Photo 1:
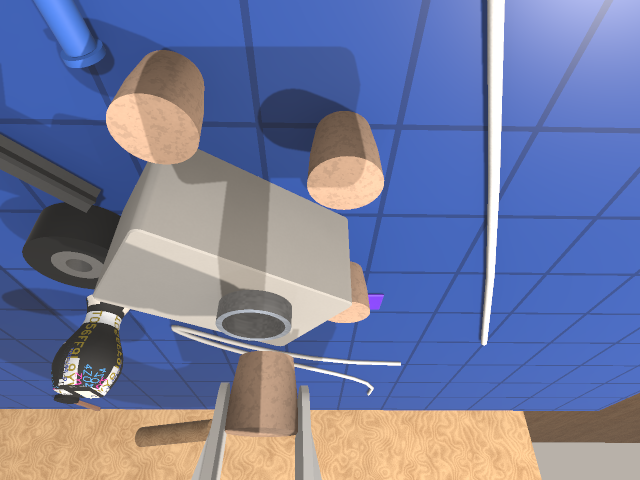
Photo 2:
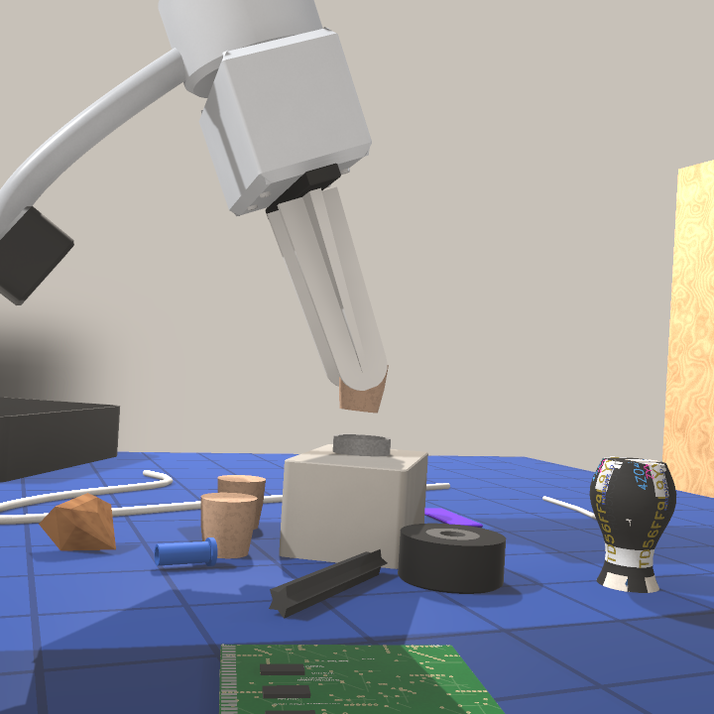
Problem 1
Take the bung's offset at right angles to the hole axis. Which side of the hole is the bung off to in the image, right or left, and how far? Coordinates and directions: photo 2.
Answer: Left, 2.4 mm

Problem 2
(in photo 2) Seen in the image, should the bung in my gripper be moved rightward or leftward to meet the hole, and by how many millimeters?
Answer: Rightward, 2.4 mm

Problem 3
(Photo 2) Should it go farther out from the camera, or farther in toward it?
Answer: Farther in toward the camera, 5.0 mm.

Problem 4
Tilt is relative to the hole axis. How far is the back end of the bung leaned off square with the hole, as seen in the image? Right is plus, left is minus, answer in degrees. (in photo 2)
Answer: 4°

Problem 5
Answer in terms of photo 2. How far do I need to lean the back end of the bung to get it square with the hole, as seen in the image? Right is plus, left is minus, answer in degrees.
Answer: -4°
